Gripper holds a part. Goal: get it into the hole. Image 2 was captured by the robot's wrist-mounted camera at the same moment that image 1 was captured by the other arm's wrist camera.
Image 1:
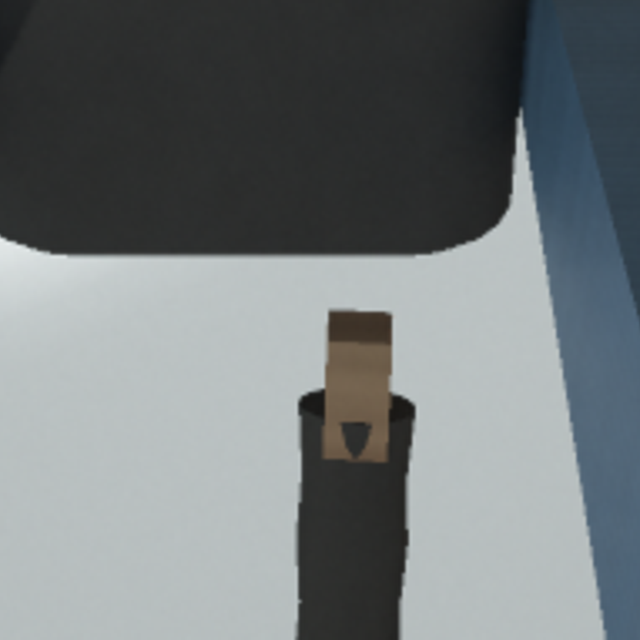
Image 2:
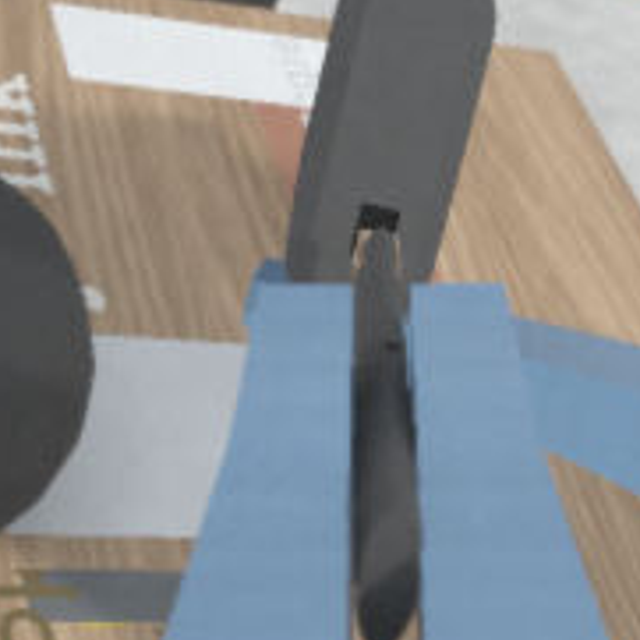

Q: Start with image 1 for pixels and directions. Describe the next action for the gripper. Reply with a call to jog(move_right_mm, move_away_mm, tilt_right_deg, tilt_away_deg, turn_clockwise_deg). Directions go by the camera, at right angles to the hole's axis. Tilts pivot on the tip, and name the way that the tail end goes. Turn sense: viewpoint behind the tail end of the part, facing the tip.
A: jog(0.1, -0.1, 0, 0, 5)
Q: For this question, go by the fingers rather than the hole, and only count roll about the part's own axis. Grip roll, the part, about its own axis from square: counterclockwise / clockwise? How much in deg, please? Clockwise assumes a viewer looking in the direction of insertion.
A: Clockwise, 9.7°
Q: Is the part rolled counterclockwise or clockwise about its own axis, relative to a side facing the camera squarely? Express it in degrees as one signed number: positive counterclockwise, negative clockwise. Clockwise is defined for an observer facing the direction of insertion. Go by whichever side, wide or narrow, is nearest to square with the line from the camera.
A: -0.1
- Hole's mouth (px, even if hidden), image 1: [365, 213]
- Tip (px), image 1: [360, 326]
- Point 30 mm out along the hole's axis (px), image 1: [350, 593]
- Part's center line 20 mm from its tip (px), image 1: [350, 572]
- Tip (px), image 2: [374, 257]
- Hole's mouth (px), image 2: [374, 232]
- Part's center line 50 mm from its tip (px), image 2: [386, 520]
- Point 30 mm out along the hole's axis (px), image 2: [379, 343]
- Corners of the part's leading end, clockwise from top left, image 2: [359, 228], [397, 234], [389, 285], [351, 279]
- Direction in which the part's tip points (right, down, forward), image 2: [0.00, -0.21, 0.98]
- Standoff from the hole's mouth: 8.2 mm
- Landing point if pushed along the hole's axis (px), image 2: [373, 231]
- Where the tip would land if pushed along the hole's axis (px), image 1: [364, 212]
